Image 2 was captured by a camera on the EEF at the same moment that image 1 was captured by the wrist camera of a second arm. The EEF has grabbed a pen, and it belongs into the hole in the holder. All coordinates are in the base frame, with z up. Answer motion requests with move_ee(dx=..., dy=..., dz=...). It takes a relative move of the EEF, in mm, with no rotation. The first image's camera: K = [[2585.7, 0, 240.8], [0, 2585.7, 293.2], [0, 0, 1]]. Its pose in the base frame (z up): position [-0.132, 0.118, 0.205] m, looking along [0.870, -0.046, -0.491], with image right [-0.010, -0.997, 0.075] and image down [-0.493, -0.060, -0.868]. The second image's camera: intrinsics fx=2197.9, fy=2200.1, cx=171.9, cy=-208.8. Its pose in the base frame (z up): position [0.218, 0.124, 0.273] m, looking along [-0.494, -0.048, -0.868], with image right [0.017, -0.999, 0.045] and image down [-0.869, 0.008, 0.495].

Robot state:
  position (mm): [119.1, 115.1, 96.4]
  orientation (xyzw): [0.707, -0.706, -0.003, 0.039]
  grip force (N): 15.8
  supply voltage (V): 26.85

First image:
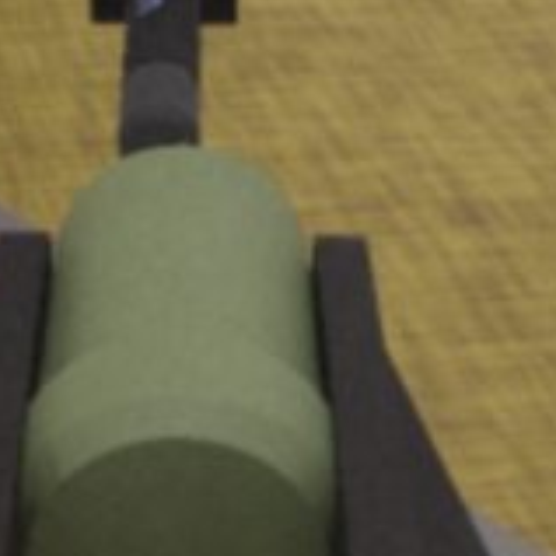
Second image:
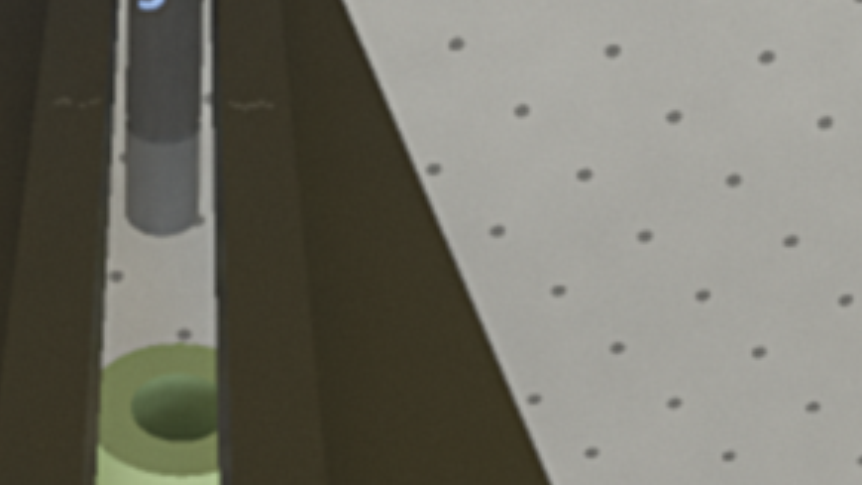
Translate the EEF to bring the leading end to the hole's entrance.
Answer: move_ee(dx=-23.7, dy=-2.2, dz=1.6)
